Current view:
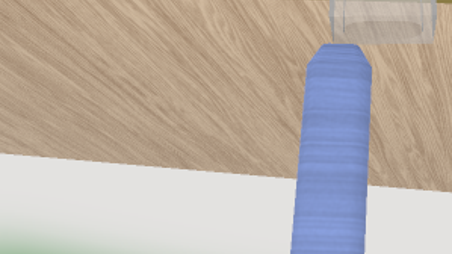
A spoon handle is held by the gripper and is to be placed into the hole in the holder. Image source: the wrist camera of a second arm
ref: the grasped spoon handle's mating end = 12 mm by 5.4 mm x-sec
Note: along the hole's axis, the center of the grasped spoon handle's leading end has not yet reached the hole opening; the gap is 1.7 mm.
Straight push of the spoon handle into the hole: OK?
Not yet. Swing the spoon handle's tail end 2° right, pivoting on its leading end. Move the spoon handle 7.8 mm right and 3.7 mm toward the camera. Then push it straight in.
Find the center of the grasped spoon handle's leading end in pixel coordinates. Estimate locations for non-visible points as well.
[340, 47]
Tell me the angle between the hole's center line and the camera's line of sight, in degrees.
65°
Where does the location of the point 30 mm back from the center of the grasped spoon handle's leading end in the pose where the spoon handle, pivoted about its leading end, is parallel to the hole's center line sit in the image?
[337, 215]
